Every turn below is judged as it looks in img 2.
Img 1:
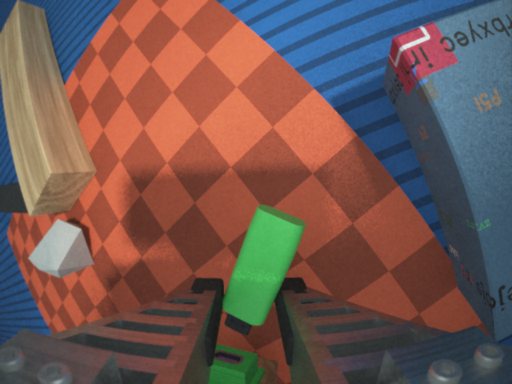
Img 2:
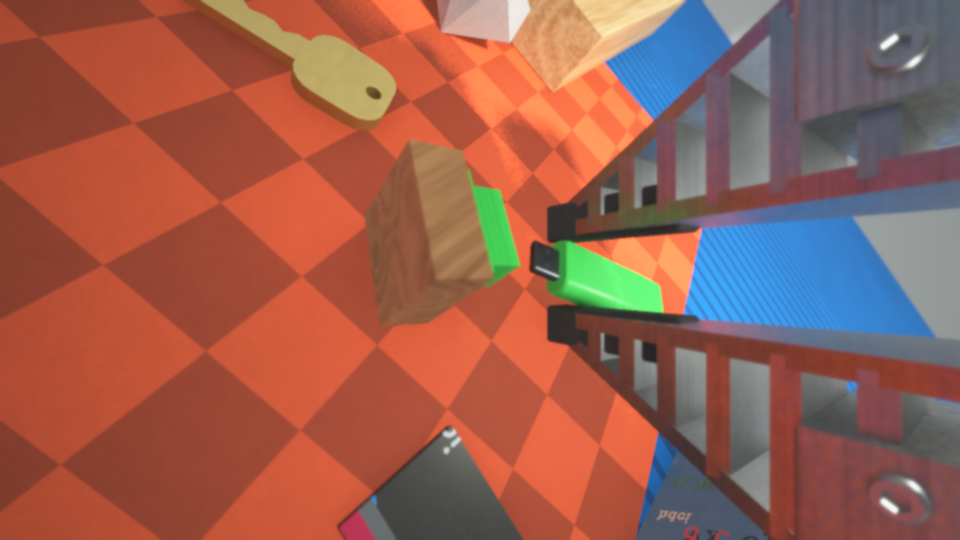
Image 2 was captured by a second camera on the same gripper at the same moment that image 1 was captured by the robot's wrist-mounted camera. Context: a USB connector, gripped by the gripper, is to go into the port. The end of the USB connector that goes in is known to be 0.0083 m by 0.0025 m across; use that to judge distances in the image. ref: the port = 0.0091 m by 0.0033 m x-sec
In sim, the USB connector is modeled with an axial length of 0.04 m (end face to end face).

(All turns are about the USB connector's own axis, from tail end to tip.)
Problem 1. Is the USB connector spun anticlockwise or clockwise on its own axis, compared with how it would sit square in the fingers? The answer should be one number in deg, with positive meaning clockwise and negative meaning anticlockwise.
-22
